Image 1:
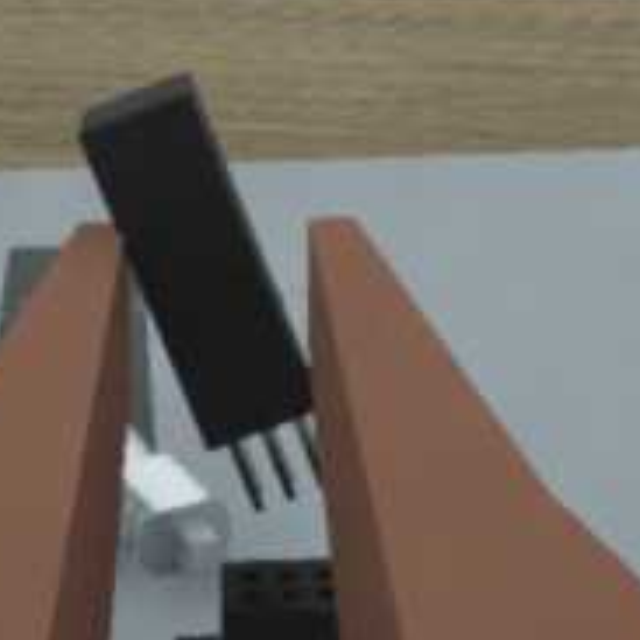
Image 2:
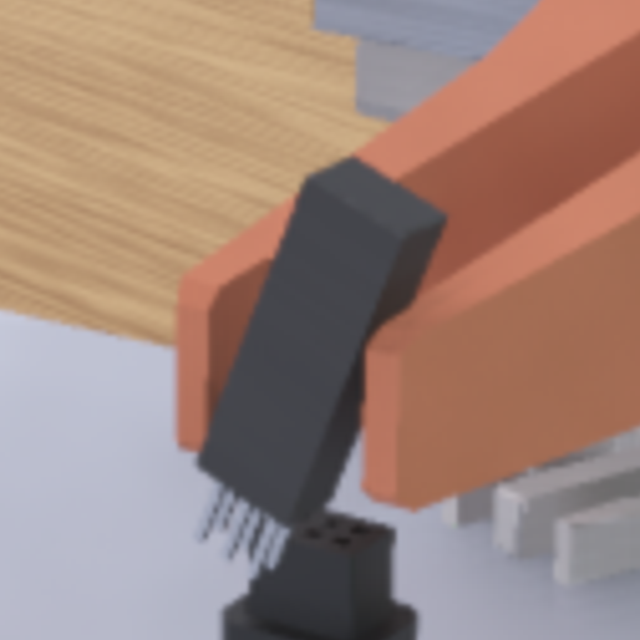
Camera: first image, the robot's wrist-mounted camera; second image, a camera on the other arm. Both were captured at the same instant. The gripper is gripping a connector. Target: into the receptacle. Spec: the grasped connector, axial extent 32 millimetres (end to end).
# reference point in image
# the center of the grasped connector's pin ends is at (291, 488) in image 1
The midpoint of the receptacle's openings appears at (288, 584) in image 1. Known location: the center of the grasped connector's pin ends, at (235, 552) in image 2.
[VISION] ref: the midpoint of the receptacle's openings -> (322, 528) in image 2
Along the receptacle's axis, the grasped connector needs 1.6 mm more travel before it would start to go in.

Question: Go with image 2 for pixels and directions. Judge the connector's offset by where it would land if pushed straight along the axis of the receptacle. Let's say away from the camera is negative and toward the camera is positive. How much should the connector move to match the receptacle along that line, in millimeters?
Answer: -8.6 mm
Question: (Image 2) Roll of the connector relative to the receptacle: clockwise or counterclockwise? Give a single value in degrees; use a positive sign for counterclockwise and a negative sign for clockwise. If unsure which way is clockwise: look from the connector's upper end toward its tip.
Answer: -1.3
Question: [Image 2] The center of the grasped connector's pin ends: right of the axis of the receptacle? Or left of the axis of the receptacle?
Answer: Left
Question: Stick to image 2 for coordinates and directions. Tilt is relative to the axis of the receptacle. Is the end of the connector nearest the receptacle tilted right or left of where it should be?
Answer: left
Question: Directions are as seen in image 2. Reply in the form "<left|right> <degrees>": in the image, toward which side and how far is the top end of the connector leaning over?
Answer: right 17.2
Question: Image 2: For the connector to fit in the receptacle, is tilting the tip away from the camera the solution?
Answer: No
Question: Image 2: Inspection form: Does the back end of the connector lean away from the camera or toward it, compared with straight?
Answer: The back end leans 10.9° toward the camera.
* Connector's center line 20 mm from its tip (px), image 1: (193, 248)
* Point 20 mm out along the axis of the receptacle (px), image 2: (329, 280)
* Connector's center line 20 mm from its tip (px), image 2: (322, 333)
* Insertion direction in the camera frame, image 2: [0.01, 0.92, 0.40]
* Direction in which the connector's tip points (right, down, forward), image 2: [-0.27, 0.78, 0.57]
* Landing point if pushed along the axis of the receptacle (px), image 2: (235, 572)
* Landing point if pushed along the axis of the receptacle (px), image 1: (291, 509)
